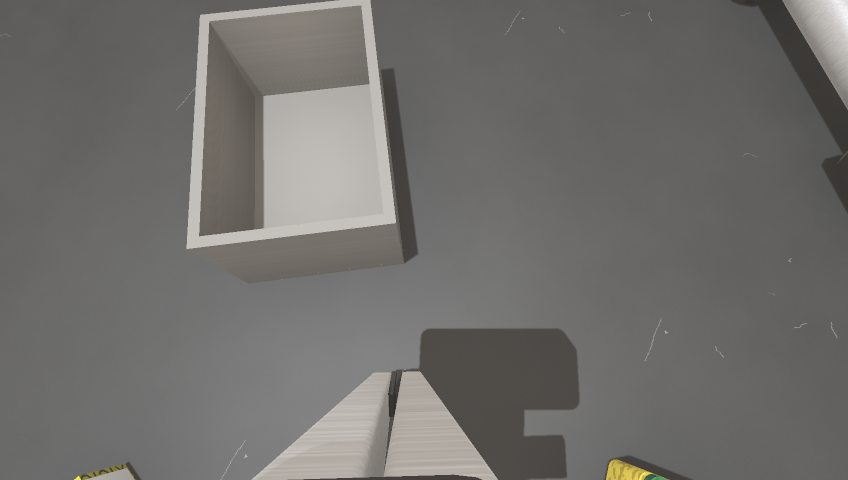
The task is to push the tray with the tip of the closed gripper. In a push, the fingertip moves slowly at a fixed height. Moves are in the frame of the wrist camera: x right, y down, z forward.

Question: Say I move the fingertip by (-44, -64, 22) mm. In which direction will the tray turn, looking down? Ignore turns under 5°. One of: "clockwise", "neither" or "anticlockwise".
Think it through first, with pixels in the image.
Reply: The push goes from (397, 381) to (287, 196).
In the image, it goes mostly up.
The center of mass is at (310, 151). Projected to the push's height, it's at (299, 130).
The push's line passes left of the center of mass.
Pushing up, left of the center of mass, turns it clockwise.
Answer: clockwise

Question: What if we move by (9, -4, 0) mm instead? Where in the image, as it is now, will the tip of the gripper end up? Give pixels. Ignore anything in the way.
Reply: (423, 371)
